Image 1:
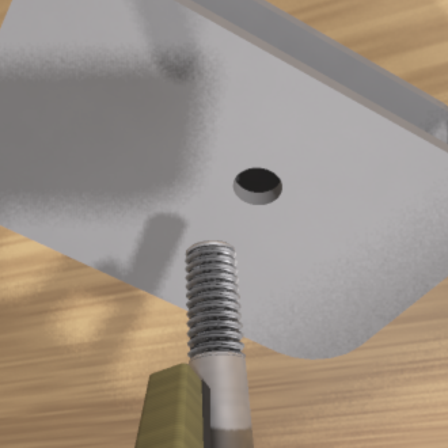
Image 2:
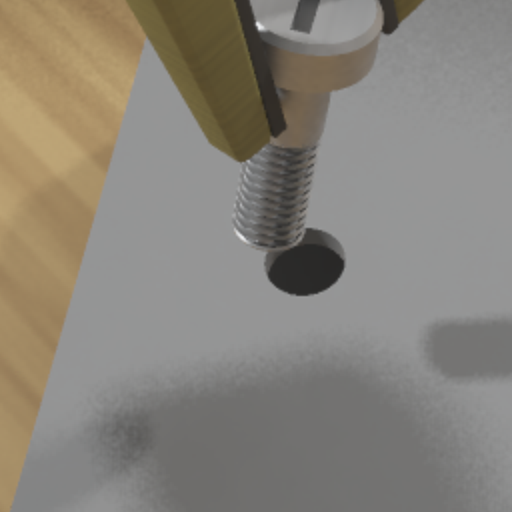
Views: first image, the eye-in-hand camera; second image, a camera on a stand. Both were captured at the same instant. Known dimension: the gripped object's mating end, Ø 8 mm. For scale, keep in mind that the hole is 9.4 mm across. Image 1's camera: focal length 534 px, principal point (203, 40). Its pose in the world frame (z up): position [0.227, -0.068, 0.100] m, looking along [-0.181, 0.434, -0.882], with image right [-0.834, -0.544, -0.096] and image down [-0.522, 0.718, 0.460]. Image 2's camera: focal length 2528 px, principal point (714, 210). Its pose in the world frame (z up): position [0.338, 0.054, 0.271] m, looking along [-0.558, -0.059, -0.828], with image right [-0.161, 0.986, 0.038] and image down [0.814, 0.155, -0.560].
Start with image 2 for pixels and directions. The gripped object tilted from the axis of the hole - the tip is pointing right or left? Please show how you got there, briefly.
Tip at (268, 228)
30 mm back along its center line: (307, 13)
If it were straight, that would be at (235, 60)
The difference has a component of 79.7 px right
At about 10.16 px/mm, that's 79.7 / 10.16 = 7.8 mm
Its tail end leans asin(7.8 / 30) = 15° that way, so its tip points left
Answer: Left

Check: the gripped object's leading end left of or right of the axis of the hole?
Left

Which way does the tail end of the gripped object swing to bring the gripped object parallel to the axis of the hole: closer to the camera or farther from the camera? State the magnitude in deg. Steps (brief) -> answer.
Tip at (268, 228)
30 mm back along its center line: (307, 13)
If it were straight, that would be at (235, 60)
The difference has a component of 44.6 px farther from the camera
At about 7.89 px/mm, that's 44.6 / 7.89 = 5.7 mm
Its tail end leans asin(5.7 / 30) = 11° that way, so its tip points closer to the camera
Answer: Closer, 11°

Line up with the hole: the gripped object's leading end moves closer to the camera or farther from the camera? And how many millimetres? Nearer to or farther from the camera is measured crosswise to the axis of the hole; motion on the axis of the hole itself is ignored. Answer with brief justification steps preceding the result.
Image 2: tip at (268, 228), hole at (305, 261)
Image 1: tip at (210, 250), hole at (257, 186)
Let g be the gap along the axis, d the offset away from image 2's camera, and s the offset to the right in image 2
s ≈ -3.4 mm
In image 2 it looks 4.2 mm out along the axis: 0.55 g + 0.83 d + 0.01 s = 4.2
In image 1 it looks -7.2 mm across the axis (right is positive): 0.98 d - 0.21 s = -7.2
Solving: g = 19.9 mm, d = -8.1 mm
Answer: Farther, 8.1 mm
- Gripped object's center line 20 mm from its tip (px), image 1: (219, 403)
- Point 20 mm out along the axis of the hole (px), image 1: (256, 275)
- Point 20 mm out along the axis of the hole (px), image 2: (287, 163)
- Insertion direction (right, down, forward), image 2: [-0.04, 0.56, 0.83]
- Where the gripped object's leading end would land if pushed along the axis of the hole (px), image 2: (286, 324)
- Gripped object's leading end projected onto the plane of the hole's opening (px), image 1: (219, 165)
